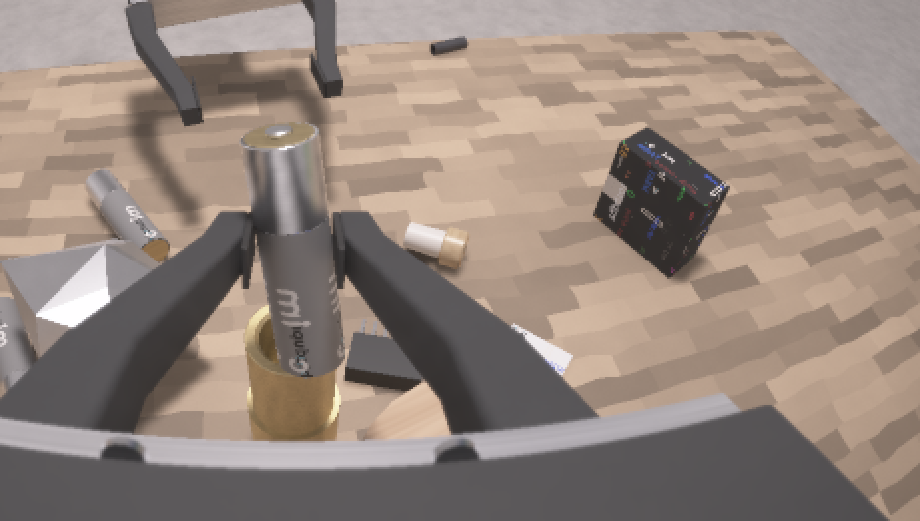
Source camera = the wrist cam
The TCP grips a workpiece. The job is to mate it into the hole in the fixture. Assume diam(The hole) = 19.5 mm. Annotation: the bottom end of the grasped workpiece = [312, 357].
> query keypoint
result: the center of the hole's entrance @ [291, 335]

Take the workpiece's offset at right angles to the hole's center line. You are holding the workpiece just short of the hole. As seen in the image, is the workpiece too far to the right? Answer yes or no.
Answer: Yes

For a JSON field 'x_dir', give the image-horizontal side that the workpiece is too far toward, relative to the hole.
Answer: right

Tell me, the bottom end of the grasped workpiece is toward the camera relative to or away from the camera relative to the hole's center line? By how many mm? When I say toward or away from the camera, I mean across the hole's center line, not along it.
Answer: Toward, 13 mm

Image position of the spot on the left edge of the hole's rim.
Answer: [258, 335]

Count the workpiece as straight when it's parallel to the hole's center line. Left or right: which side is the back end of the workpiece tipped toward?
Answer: Left

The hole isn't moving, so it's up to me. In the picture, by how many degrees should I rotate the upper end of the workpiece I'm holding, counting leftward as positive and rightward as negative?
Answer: -7°

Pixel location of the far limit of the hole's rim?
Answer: [291, 309]

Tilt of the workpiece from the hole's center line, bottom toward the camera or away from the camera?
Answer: Toward

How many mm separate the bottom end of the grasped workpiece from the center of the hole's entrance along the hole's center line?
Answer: 9 mm

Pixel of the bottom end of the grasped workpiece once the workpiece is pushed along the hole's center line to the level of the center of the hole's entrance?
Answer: [312, 373]
